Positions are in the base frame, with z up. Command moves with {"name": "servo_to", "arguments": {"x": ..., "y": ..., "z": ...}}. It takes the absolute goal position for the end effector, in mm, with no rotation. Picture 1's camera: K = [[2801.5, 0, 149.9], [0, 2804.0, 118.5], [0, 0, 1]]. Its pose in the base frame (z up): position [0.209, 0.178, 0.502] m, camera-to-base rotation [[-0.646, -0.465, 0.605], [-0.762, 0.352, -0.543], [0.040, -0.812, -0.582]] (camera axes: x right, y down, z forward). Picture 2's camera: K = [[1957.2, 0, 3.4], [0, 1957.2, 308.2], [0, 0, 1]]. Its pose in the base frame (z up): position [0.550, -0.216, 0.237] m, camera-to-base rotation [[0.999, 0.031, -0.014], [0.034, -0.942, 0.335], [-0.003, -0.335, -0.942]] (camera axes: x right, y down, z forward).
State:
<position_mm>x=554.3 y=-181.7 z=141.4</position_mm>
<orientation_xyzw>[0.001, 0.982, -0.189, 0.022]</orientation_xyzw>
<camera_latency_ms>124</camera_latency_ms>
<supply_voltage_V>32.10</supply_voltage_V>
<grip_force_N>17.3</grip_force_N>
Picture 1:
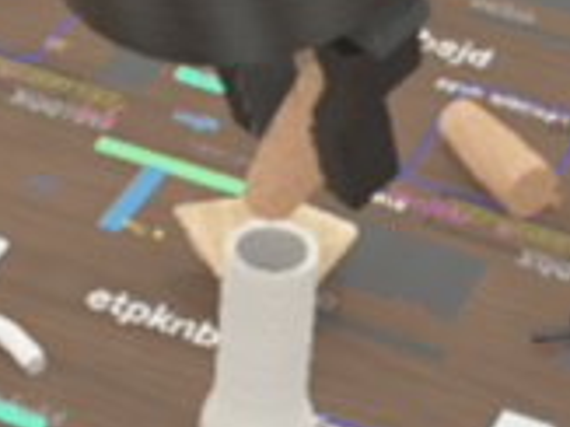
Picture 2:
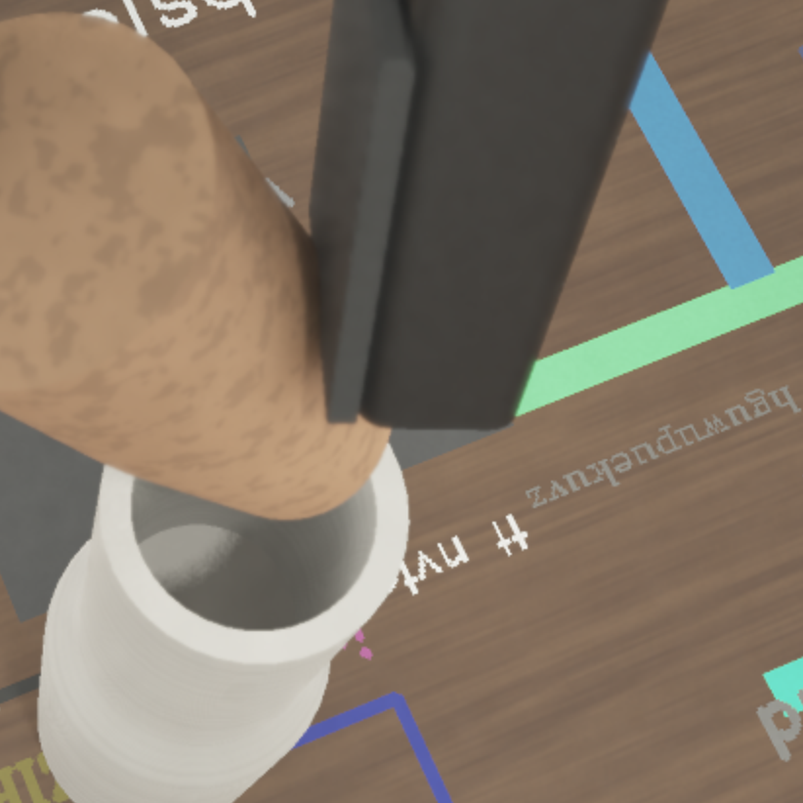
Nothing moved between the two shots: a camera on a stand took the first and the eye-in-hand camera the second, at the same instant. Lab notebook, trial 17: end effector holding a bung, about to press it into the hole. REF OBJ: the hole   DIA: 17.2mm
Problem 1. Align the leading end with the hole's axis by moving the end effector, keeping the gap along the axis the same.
{"name": "servo_to", "arguments": {"x": 553.8, "y": -183.8, "z": 141.4}}
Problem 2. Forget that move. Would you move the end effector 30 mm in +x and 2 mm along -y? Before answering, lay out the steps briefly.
Now at x=554.3 y=-181.7 z=141.4
Move by x=30.0 y=-2.0 z=0.0
x: 554.3 + 30.0 = 584.3
y: -181.7 - 2.0 = -183.7
z: 141.4 + 0.0 = 141.4
Answer: {"name": "servo_to", "arguments": {"x": 584.3, "y": -183.7, "z": 141.4}}
